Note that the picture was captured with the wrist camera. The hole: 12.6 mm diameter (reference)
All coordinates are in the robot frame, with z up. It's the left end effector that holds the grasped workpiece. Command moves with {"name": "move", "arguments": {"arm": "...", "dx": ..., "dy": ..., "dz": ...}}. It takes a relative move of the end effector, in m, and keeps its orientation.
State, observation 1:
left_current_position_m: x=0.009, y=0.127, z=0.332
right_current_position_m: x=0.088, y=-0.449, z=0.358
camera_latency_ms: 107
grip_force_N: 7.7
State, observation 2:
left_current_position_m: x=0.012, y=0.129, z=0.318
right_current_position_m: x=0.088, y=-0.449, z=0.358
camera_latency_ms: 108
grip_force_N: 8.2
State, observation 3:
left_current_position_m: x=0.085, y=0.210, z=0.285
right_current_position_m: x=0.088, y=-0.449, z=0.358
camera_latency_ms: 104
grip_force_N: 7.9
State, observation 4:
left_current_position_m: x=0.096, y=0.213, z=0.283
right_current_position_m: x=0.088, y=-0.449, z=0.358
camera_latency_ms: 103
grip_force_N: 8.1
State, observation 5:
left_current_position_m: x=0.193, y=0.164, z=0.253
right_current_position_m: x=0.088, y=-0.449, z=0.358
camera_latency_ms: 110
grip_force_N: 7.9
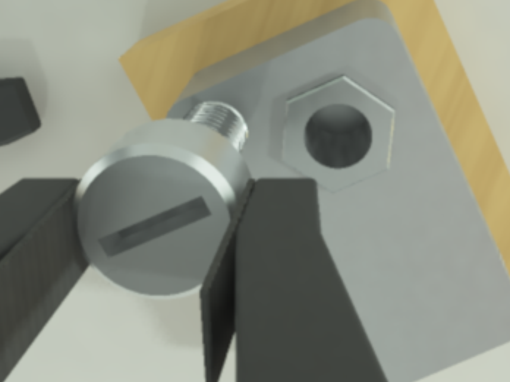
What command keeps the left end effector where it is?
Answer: {"name": "move", "arguments": {"arm": "left", "dx": 0.000, "dy": 0.000, "dz": 0.000}}
